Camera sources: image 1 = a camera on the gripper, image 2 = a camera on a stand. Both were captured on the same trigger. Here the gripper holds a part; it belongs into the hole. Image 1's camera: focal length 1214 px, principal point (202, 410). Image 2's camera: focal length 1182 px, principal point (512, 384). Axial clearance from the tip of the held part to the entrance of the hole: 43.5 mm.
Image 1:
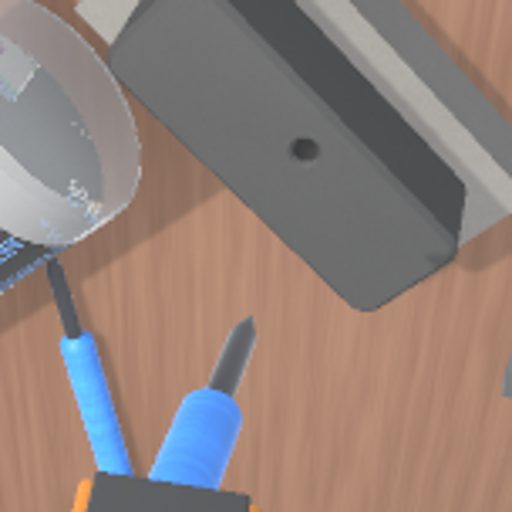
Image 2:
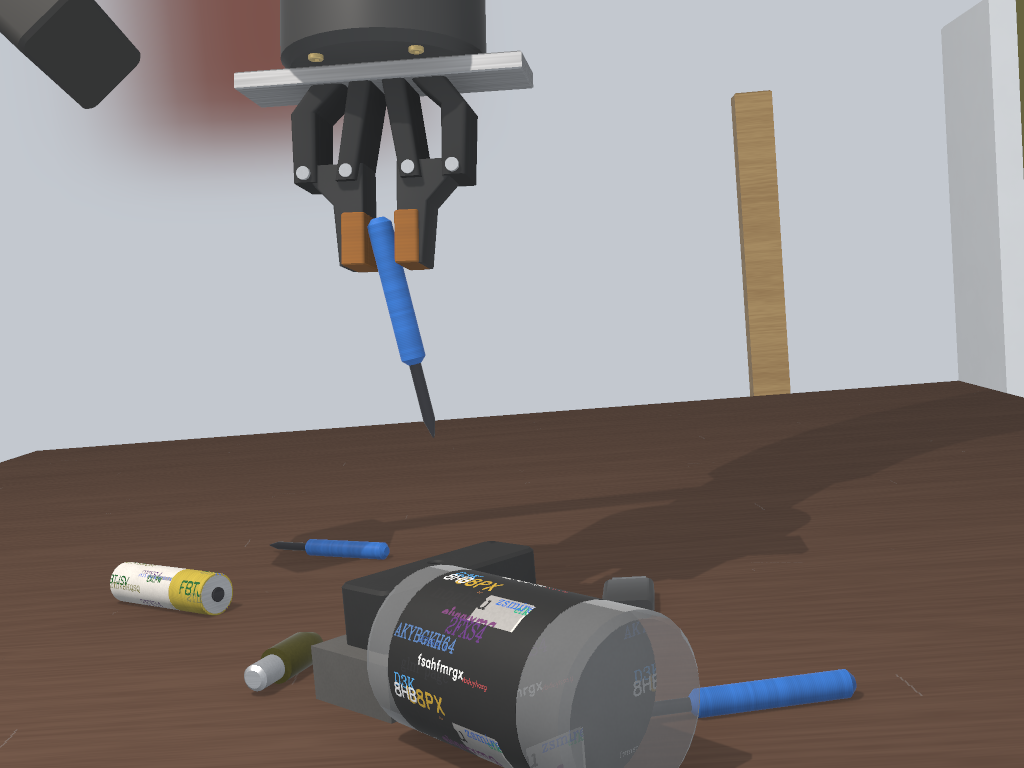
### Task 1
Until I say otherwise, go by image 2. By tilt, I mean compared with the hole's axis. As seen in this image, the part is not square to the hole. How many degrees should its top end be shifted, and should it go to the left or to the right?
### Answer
9.2 degrees, to the right
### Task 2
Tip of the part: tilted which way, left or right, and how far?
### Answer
9.2° to the right
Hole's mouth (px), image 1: (305, 152)
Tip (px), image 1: (251, 317)
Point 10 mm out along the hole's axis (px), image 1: (294, 182)
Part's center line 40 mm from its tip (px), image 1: (189, 467)
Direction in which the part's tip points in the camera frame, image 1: [0.22, -0.53, 0.82]
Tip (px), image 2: (433, 437)
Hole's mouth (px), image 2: (435, 562)
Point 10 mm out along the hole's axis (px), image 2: (432, 533)
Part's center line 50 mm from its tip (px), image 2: (397, 296)
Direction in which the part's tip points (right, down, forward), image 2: [0.24, 0.97, 0.07]
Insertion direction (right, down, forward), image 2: [0.08, 0.99, 0.08]
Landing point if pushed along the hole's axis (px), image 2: (444, 561)
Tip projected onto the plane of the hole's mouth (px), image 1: (301, 168)
